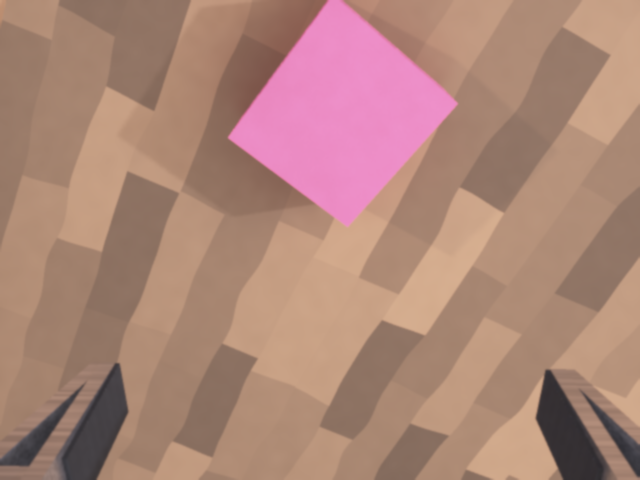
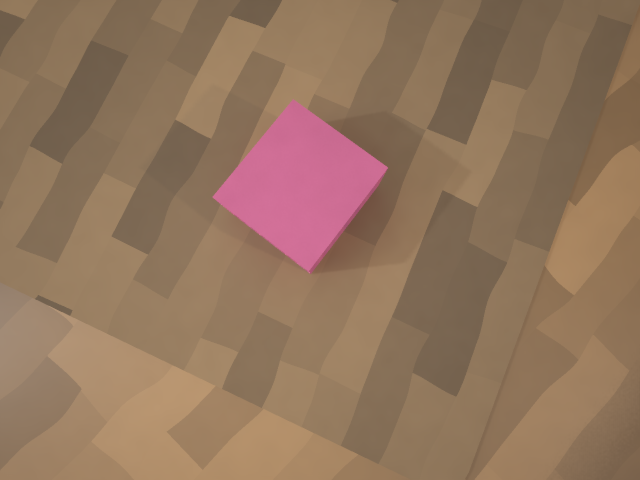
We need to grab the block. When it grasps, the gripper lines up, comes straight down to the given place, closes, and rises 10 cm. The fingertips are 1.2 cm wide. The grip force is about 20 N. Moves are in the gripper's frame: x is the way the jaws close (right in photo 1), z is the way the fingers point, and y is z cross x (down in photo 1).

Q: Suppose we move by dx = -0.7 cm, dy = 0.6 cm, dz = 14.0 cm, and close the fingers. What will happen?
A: It slips out as the fingers close.

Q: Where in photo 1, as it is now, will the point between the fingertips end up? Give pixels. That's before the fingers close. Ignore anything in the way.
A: (314, 180)
